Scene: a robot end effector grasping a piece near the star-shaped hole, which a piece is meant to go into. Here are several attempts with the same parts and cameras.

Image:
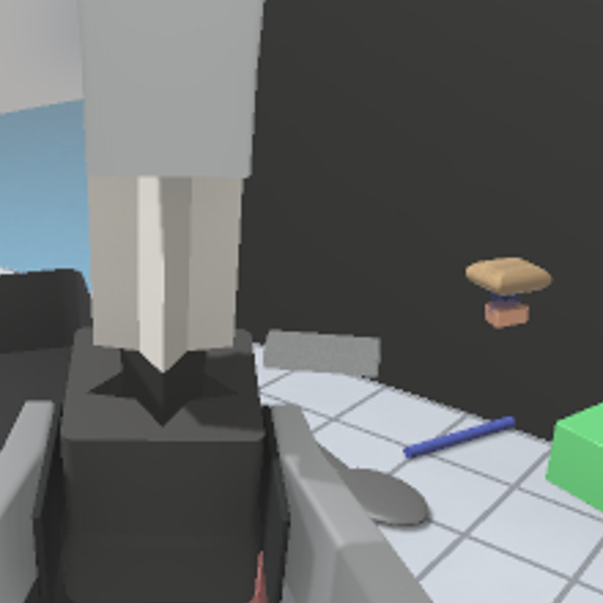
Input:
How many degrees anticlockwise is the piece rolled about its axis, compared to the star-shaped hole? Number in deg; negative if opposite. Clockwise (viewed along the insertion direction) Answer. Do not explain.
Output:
0
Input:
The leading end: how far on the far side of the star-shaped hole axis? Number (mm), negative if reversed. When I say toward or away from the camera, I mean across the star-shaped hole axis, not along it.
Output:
0.0
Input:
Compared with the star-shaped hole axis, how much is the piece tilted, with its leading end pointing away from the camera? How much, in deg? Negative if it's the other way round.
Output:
0
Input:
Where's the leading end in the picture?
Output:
x=163, y=333
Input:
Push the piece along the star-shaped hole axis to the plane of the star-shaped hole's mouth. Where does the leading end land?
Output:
x=162, y=379

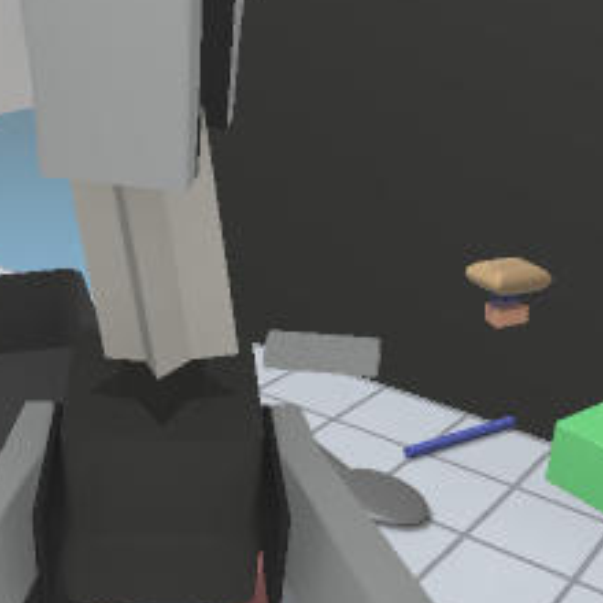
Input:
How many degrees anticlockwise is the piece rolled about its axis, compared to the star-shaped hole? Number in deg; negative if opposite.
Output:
-14
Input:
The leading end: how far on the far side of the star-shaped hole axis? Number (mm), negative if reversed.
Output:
-0.2
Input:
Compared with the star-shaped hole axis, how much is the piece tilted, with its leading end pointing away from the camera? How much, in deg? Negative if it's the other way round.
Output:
-8
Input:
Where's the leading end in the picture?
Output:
x=175, y=345
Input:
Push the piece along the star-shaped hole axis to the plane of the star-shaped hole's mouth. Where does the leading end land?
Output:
x=175, y=380

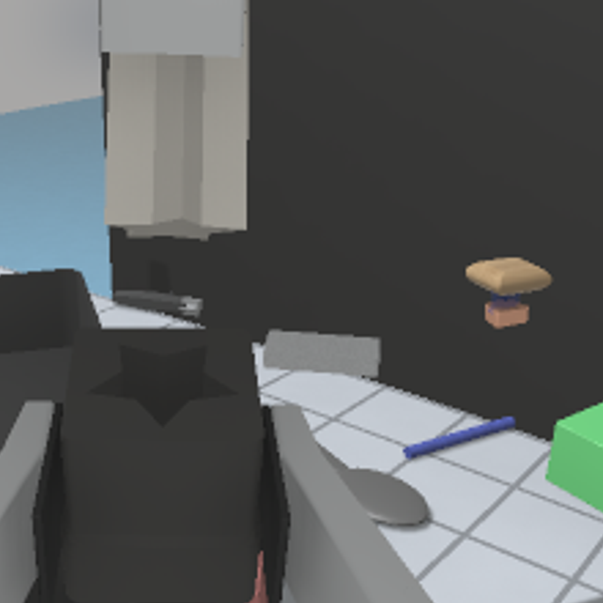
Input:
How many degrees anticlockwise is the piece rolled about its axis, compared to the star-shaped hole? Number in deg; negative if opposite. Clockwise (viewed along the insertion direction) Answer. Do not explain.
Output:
5
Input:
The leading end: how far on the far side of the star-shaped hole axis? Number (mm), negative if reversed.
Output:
7.3
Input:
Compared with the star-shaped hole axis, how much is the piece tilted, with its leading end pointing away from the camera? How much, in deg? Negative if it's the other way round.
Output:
-34
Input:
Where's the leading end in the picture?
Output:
x=173, y=230
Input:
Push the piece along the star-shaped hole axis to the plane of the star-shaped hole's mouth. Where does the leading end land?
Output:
x=171, y=357

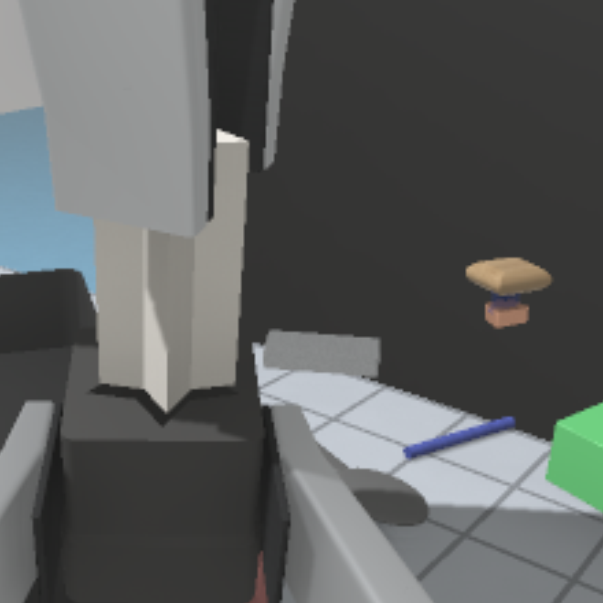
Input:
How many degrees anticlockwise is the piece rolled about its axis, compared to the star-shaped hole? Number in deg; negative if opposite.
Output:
0
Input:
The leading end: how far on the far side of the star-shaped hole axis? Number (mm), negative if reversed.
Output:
0.4
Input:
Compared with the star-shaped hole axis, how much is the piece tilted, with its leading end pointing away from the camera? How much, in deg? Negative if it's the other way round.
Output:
0
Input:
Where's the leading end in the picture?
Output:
x=167, y=371
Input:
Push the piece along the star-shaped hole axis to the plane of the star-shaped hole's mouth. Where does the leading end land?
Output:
x=167, y=378

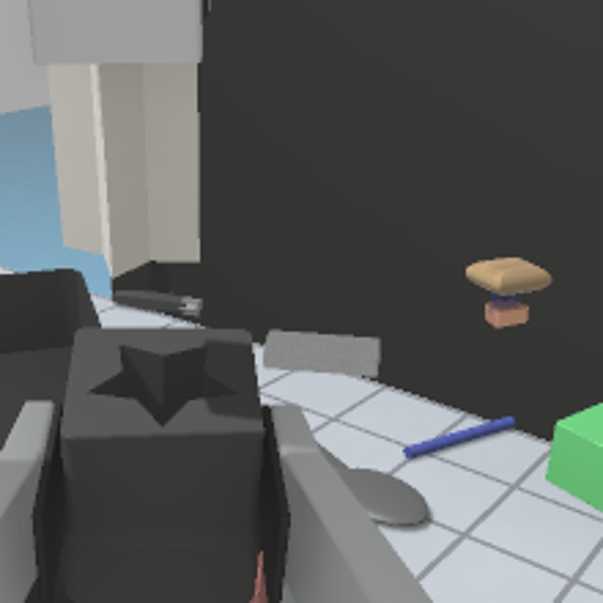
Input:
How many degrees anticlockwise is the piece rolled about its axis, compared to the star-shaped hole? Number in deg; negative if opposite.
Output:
-17
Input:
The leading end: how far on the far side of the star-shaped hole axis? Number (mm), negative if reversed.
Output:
4.4
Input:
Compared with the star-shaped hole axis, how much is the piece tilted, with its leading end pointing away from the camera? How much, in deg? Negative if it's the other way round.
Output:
1
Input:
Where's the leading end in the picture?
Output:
x=137, y=242
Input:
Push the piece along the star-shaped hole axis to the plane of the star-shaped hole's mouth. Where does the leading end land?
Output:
x=138, y=366

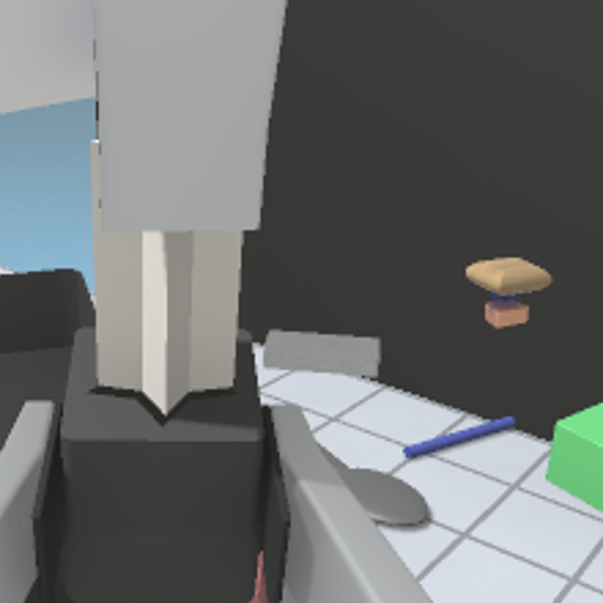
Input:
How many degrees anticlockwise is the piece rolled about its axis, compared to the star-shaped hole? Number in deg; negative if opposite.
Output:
0
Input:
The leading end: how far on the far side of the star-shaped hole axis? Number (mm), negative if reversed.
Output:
0.5
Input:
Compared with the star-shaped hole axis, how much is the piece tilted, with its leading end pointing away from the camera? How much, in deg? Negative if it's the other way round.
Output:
0
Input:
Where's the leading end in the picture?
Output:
x=165, y=373
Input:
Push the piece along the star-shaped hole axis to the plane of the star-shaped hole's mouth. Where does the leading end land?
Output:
x=165, y=377

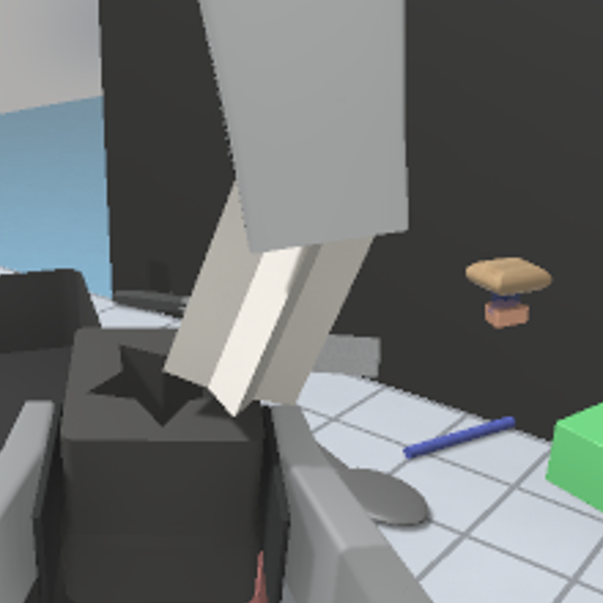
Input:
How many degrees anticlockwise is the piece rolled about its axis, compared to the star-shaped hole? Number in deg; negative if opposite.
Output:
1
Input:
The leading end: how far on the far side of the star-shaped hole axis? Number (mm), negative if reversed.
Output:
-5.4
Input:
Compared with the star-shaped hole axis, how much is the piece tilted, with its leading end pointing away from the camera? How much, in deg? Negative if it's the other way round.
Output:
-3
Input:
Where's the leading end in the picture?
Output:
x=228, y=375
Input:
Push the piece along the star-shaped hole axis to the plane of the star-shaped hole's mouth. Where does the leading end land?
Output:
x=226, y=398

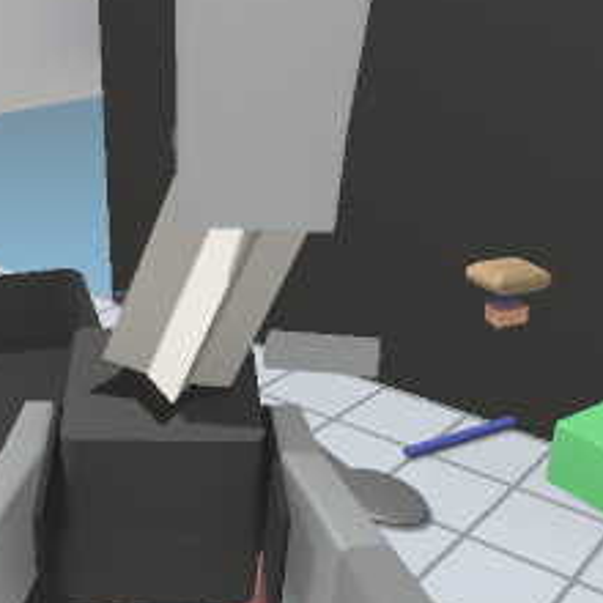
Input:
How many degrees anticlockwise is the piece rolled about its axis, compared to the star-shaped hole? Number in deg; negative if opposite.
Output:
7
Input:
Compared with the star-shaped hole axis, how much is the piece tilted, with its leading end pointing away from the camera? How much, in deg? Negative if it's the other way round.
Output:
1
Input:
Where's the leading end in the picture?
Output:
x=165, y=359
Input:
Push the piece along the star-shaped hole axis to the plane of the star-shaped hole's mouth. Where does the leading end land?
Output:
x=164, y=379
